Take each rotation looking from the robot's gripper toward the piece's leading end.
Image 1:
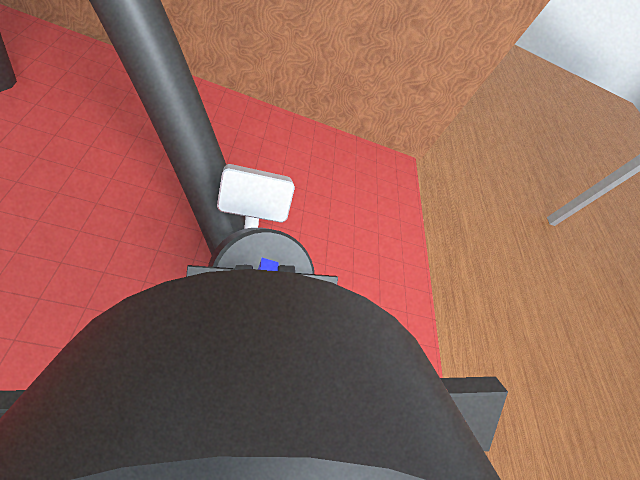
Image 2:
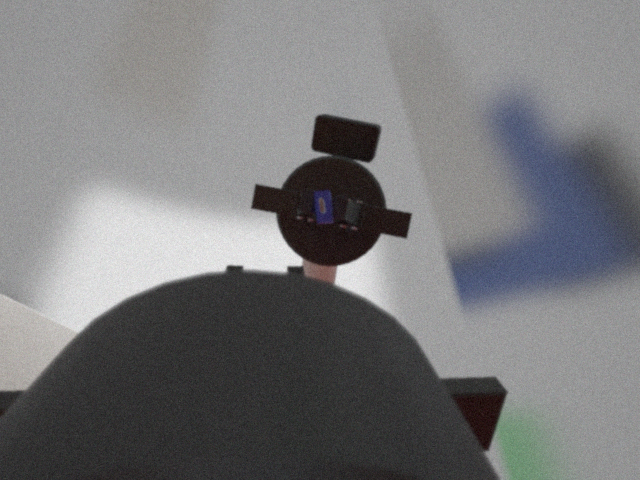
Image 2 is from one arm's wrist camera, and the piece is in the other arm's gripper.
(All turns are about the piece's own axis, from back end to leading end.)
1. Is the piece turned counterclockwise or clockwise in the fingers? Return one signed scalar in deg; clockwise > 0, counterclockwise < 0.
17

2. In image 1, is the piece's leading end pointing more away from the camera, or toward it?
Away
